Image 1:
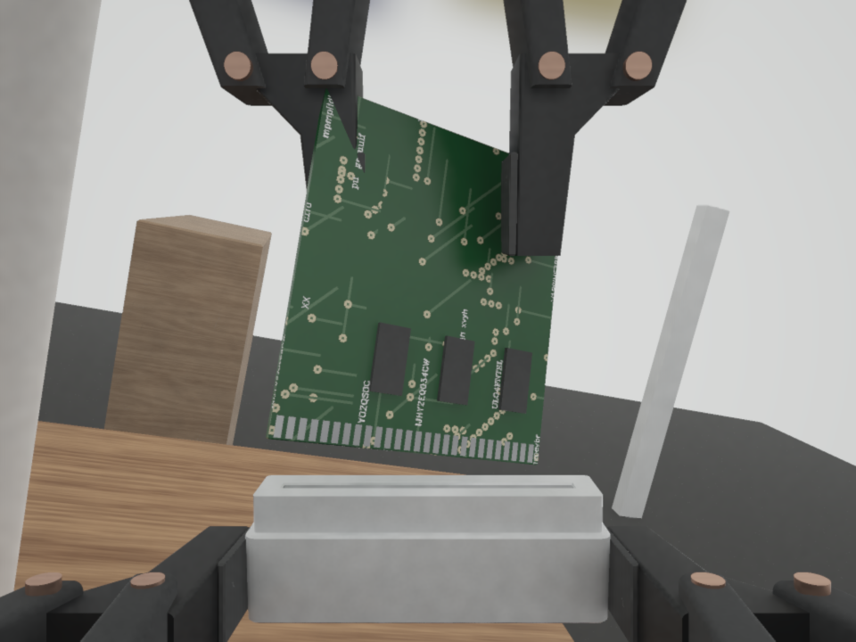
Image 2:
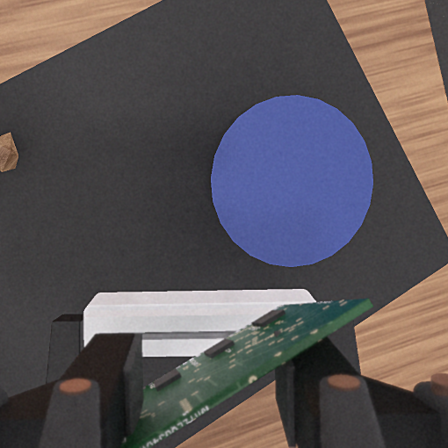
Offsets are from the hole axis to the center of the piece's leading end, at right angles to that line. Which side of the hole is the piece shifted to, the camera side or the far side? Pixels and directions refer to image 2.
The far side, 4.4 mm.

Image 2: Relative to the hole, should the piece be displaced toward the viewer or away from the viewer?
Toward the viewer

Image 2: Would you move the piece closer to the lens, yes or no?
Yes

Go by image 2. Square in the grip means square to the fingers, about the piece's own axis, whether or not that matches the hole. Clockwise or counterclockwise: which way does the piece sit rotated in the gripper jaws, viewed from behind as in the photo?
Counterclockwise

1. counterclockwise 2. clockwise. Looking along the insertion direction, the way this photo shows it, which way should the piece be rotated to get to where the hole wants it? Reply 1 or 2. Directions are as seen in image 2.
2

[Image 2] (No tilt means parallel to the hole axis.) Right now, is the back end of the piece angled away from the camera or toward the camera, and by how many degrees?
Toward the camera, 15 degrees

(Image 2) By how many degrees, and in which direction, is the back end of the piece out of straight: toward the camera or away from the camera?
15°, toward the camera

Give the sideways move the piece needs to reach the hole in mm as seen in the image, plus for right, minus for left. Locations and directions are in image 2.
+2.0 mm

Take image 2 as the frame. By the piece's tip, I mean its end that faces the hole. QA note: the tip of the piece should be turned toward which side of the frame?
Right
